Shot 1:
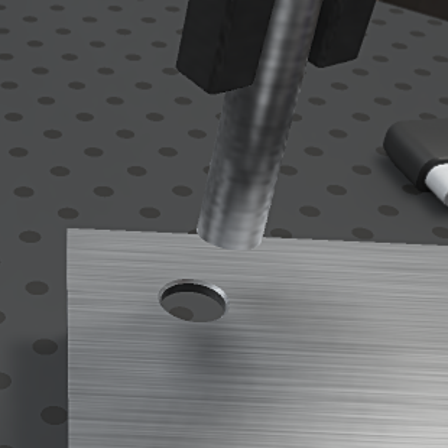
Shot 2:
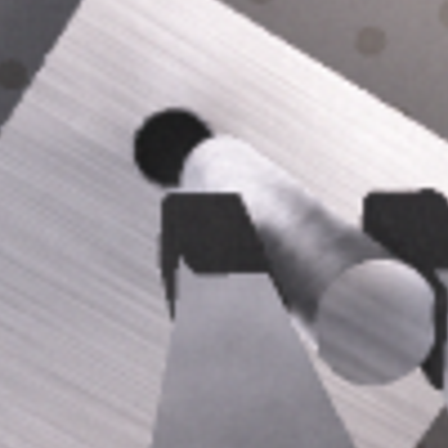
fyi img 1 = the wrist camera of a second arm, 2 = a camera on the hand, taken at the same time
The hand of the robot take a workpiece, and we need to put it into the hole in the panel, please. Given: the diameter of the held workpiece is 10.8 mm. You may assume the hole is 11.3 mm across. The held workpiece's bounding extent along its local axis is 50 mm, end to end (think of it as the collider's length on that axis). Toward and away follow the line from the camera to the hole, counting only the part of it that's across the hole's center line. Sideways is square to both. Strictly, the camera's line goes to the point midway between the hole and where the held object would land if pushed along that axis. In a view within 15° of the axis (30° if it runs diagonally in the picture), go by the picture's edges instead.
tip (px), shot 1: (229, 234)
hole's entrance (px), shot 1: (194, 300)
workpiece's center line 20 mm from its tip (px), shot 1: (256, 117)
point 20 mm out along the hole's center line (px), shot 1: (213, 198)
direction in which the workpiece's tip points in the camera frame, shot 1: [-0.09, 0.81, 0.58]
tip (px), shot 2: (223, 178)
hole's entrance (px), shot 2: (174, 150)
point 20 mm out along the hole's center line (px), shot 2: (193, 198)
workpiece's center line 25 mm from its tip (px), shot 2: (283, 234)
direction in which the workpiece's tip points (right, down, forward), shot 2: [-0.14, -0.08, 0.99]
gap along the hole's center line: 11.9 mm
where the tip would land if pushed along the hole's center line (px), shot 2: (209, 151)
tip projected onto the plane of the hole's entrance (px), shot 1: (216, 292)
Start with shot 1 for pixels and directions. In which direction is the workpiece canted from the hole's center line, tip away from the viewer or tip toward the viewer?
toward
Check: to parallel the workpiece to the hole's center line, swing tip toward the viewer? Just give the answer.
no
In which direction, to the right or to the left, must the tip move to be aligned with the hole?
left
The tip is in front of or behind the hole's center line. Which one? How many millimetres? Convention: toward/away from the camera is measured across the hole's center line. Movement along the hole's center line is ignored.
3.3 mm behind
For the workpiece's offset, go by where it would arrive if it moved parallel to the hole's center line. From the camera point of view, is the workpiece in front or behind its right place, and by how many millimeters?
Behind, 3.3 mm
